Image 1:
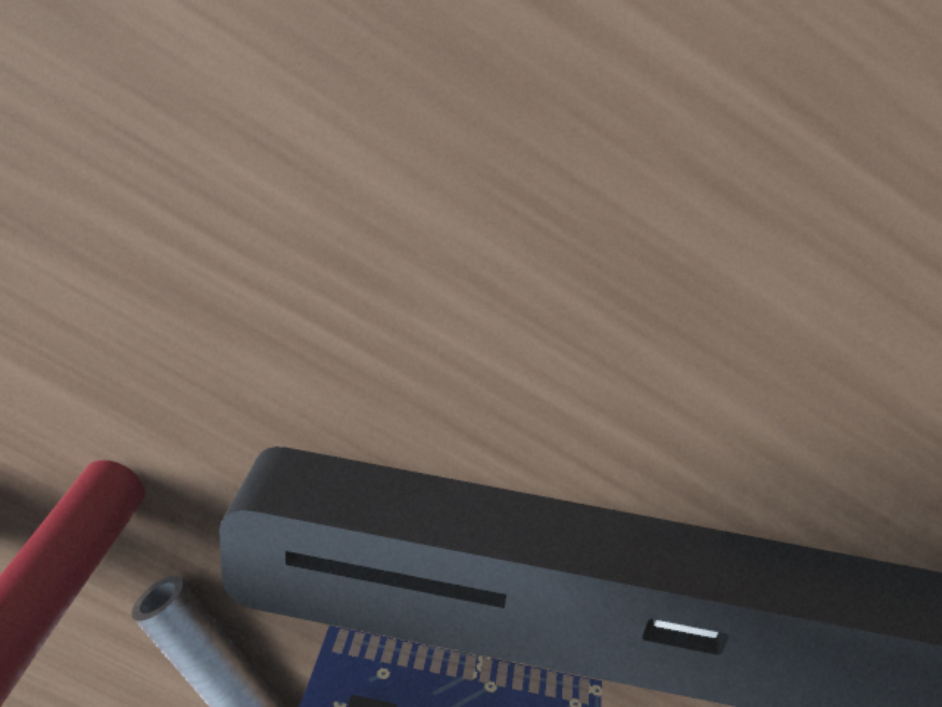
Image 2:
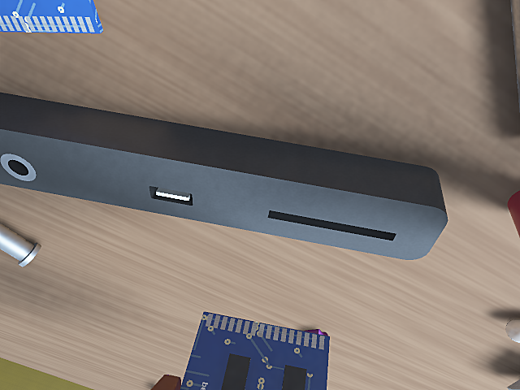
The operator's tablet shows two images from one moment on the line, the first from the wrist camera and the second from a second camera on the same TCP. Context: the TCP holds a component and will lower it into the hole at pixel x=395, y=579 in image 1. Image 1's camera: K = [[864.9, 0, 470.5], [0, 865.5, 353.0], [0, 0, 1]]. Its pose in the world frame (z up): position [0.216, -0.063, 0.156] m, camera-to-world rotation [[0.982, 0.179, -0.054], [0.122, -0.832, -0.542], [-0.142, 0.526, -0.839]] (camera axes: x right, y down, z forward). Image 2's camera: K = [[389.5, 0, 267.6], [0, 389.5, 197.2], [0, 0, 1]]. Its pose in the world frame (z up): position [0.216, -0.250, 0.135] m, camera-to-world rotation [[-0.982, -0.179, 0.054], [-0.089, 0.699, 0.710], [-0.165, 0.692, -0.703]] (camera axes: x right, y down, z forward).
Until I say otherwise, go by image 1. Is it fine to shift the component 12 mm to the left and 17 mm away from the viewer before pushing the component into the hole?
Not yet. Tilt the component's rear end 2.2° away from the viewer, pivoting on its leading end. Then make that move, and push it straight in.
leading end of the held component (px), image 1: [463, 655]
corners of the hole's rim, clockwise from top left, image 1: [285, 550], [507, 594], [504, 608], [285, 565]
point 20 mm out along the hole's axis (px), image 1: [364, 686]
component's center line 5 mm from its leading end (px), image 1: [457, 689]
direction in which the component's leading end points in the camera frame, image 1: [0.14, -0.49, 0.86]
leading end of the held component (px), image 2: [266, 324]
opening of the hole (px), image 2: [330, 225]
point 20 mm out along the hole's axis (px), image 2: [326, 286]
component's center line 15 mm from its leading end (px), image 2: [255, 382]
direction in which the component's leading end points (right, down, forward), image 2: [0.17, -0.72, 0.68]
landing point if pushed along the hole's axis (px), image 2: [279, 252]
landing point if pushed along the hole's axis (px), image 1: [488, 519]
